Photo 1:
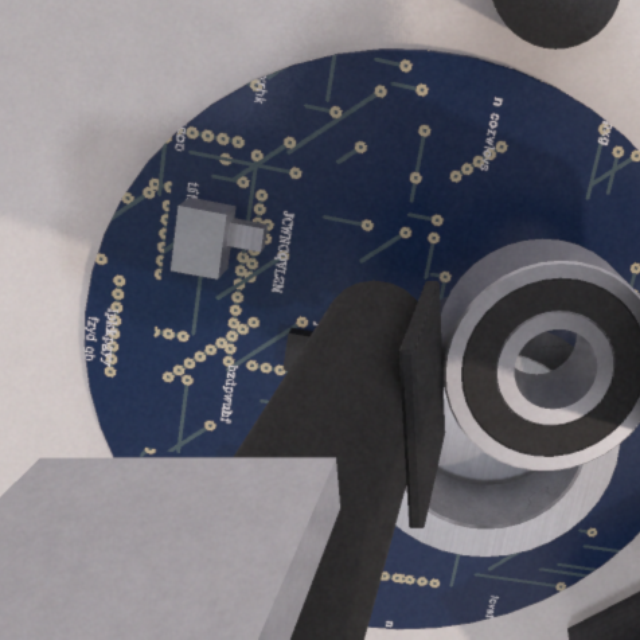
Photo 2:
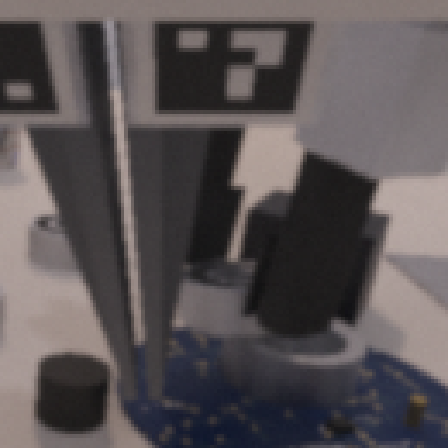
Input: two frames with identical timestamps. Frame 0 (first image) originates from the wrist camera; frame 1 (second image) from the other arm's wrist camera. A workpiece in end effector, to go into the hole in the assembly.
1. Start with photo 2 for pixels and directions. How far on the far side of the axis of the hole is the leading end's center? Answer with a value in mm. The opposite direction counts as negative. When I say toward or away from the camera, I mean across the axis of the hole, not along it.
-10
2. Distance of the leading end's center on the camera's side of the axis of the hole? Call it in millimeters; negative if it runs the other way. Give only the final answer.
10
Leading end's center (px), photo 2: [232, 318]
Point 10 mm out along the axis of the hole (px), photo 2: [302, 299]
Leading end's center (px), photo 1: [538, 337]
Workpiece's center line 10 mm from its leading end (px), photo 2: [234, 282]
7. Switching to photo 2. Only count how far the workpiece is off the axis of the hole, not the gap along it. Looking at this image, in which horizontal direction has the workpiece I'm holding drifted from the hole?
To the left.
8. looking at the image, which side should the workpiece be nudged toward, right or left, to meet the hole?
right
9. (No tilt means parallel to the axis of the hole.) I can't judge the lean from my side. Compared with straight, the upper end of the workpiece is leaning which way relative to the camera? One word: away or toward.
away
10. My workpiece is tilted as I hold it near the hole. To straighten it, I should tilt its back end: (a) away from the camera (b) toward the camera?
b
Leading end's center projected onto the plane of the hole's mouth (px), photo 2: [229, 333]
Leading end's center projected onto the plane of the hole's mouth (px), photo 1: [537, 326]
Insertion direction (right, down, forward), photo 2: [-0.14, 0.87, 0.48]
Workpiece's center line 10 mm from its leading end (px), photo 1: [553, 364]
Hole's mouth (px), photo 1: [489, 443]
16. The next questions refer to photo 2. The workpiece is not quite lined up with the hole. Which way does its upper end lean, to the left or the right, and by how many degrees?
To the left, 7°
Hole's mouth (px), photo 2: [295, 332]
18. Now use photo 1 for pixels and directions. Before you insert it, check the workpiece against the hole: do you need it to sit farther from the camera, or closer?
Farther
